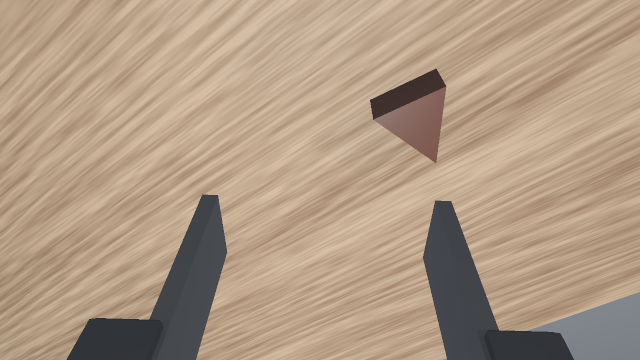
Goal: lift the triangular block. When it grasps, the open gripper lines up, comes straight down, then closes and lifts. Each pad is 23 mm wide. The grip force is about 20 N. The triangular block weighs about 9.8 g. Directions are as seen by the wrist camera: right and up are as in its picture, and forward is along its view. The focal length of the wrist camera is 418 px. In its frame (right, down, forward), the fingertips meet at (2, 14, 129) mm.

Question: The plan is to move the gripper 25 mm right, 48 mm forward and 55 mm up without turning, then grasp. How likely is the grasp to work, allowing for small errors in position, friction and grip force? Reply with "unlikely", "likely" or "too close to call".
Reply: too close to call

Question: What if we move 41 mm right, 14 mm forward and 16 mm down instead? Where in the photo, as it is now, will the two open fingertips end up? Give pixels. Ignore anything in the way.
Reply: (352, 264) and (537, 269)

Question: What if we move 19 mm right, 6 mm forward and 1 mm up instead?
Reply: (286, 217) and (482, 222)

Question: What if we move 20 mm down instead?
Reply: (223, 285) and (427, 291)

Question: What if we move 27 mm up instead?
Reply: (223, 136) and (427, 141)

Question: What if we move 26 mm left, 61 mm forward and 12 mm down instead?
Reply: (197, 235) and (335, 238)
